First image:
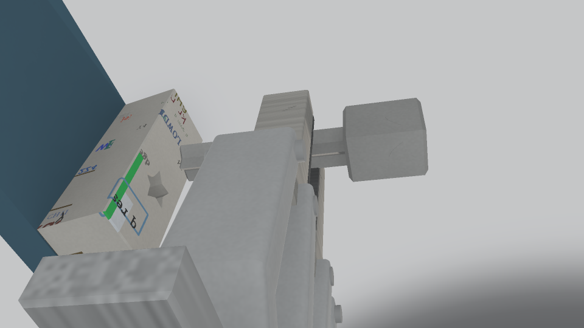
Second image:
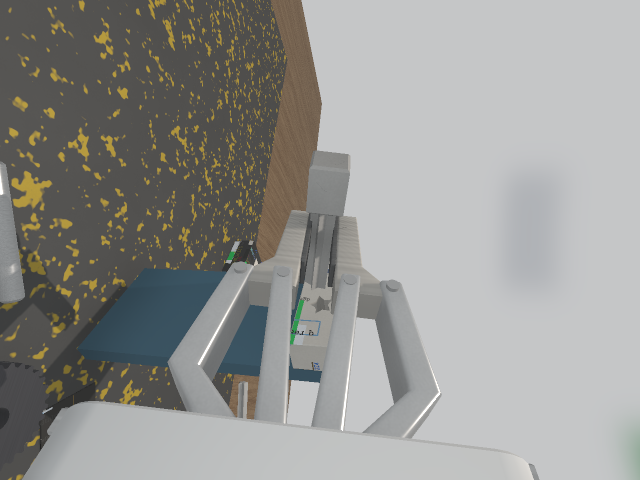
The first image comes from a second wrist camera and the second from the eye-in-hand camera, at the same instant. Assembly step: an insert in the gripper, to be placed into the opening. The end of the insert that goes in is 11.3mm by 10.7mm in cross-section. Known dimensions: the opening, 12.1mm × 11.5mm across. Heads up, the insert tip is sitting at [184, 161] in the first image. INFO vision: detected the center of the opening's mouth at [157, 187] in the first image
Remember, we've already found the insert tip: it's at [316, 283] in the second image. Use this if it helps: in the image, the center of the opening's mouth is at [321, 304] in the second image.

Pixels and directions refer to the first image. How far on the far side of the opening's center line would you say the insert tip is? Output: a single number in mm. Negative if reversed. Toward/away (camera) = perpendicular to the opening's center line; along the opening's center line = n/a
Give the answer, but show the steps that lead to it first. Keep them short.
The first image: tip at [184, 161], opening at [157, 187]
The second image: tip at [316, 283], opening at [321, 304]
Let g be the gap along the axis, d the offset away from the first image's camera, and s the offset downward in the first image
s ≈ -5.1 mm
In the first image it looks 9.6 mm out along the axis: 0.87 g + 0.49 d + 0.01 s = 9.6
In the second image it looks -1.2 mm across the axis (right is positive): 0.68 d + 0.73 s = -1.2
Solving: g = 9.0 mm, d = 3.7 mm
=> 3.7
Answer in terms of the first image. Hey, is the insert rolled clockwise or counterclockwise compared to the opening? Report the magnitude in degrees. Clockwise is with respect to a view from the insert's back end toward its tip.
counterclockwise, 5°
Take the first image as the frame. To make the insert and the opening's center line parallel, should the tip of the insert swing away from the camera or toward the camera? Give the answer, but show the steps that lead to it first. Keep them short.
If it were straight, the insert would be seen about 64° from end-on
It's seen about 69° from end-on
Its back end leans 69 - 64 = 5° away from the camera, so its tip points toward the camera
=> away
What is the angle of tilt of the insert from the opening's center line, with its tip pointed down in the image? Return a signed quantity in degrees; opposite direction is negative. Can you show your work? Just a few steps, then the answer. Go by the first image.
Tip at [184, 161]
50 mm back along its center line: [355, 143]
If it were straight, that would be at [347, 114]
The difference has a component of 29.8 px down in the image
At about 3.66 px/mm, that's 29.8 / 3.66 = 8.1 mm
Its back end leans asin(8.1 / 50) = 9° that way, so its tip points up in the image
=> -9
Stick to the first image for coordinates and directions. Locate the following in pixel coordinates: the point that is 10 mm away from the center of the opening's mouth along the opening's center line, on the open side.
[187, 179]
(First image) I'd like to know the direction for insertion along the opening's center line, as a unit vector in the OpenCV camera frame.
[-0.93, 0.26, 0.26]
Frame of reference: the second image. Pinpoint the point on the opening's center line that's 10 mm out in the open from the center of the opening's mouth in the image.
[319, 290]
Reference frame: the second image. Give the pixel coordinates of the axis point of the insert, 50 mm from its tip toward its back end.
[326, 200]
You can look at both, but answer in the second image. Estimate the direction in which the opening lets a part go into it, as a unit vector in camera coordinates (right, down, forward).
[0.09, 0.80, 0.60]
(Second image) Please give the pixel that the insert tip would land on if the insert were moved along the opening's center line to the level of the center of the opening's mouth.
[317, 296]
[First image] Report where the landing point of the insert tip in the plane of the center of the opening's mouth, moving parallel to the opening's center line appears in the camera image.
[158, 169]
